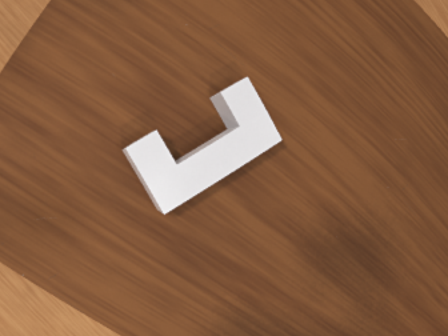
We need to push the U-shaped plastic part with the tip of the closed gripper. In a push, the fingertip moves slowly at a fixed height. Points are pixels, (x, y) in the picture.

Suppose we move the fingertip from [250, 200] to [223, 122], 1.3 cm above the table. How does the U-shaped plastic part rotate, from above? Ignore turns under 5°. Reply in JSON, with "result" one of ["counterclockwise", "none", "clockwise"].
{"result": "counterclockwise"}
